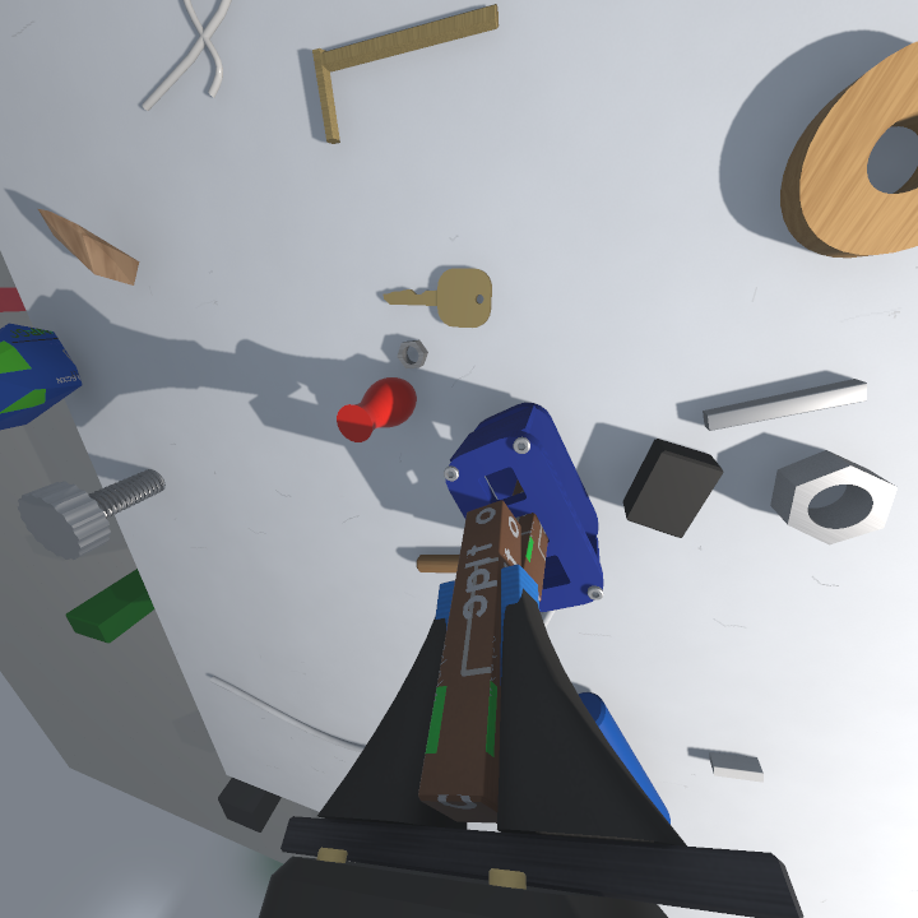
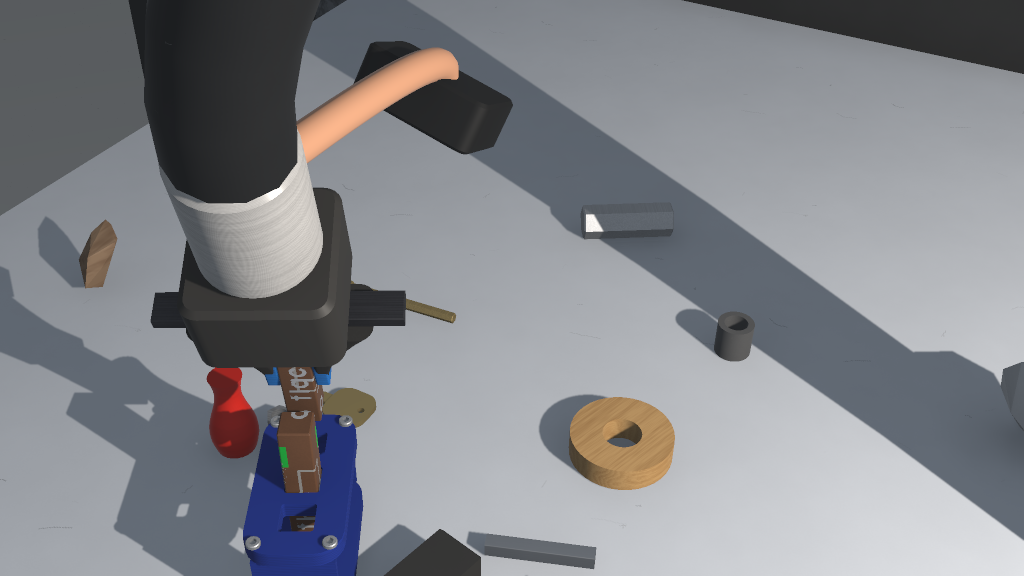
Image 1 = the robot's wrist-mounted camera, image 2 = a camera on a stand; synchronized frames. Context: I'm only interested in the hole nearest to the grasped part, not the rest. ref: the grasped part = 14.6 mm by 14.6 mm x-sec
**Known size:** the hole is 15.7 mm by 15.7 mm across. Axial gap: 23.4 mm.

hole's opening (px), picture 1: (502, 488)
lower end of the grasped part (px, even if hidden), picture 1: (494, 518)
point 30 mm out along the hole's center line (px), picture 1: (487, 529)
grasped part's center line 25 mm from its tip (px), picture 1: (488, 577)
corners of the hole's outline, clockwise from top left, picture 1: (477, 478), (511, 466), (528, 498), (494, 510)
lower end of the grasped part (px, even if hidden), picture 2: (306, 407)
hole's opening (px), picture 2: (309, 444)
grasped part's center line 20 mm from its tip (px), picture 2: (301, 383)
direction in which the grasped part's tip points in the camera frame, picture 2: [-0.03, 0.62, 0.79]
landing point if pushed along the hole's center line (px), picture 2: (311, 444)
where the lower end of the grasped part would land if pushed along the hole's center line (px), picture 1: (505, 488)
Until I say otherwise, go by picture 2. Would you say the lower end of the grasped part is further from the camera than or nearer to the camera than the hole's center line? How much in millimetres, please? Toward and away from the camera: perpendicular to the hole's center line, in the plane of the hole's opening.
0.4 mm nearer
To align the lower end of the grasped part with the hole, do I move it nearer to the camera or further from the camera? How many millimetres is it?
0.4 mm further
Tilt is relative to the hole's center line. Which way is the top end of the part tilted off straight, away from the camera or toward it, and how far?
Toward the camera, 14 degrees
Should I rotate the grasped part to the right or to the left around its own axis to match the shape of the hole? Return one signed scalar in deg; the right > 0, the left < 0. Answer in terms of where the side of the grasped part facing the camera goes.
0
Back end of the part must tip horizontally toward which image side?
Right
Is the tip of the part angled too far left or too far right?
Too far right
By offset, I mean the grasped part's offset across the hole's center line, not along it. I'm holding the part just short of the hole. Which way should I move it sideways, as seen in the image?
Left.
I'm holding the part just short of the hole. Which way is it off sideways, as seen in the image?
Right.
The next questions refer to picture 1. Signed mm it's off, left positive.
-1.0 mm
